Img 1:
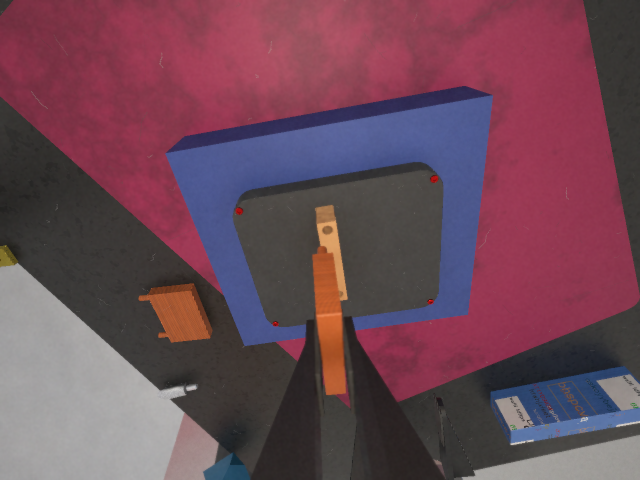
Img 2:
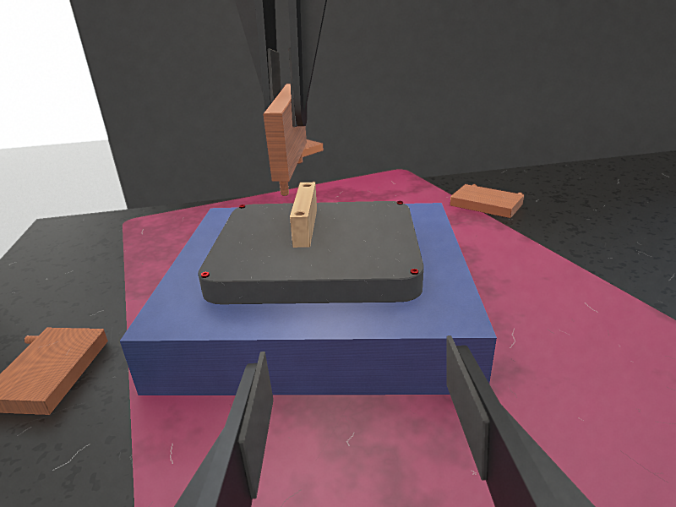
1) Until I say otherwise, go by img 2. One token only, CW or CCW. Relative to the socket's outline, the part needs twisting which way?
CCW
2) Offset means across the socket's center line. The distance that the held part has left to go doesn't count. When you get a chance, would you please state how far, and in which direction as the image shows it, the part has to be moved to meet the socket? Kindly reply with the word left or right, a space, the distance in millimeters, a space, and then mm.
right 5.3 mm
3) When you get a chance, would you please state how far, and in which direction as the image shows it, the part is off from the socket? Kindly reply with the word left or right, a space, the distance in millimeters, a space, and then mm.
left 5.3 mm
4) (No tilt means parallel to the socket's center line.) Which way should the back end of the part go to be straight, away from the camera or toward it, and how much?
Away from the camera, 5 degrees.
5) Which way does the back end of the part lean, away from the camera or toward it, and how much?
Toward the camera, 5 degrees.
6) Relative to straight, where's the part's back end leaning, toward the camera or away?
It's leaning toward the camera.
